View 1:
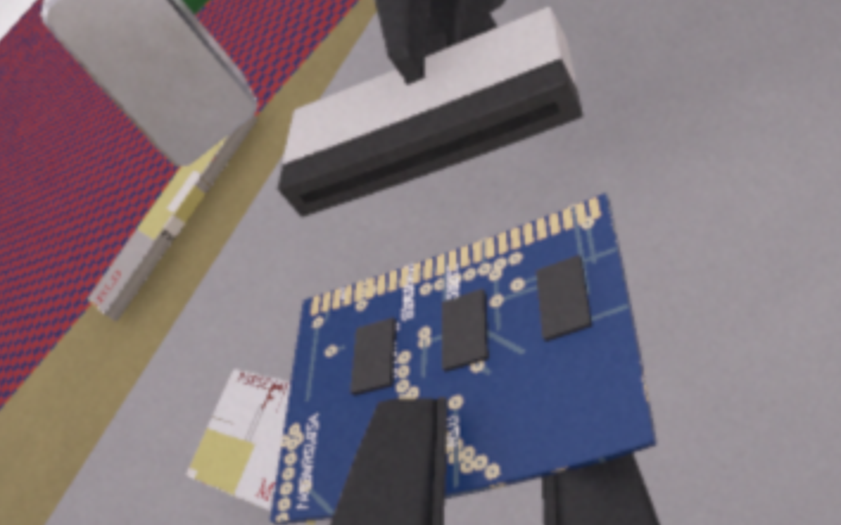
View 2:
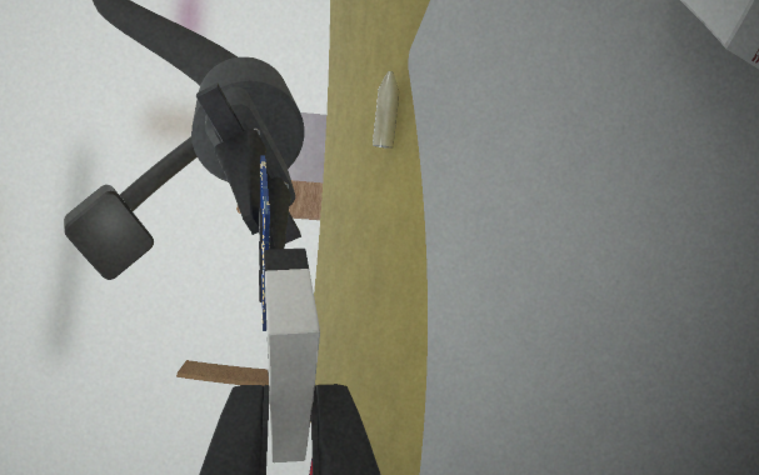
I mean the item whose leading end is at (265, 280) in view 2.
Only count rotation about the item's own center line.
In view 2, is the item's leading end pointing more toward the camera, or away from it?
toward
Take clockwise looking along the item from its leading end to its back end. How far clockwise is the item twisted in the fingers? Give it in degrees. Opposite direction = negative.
26
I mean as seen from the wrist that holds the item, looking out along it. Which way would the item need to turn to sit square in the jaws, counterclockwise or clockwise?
clockwise
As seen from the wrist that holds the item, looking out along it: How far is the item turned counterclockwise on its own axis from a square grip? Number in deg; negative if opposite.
26
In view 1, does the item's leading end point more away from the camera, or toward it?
away
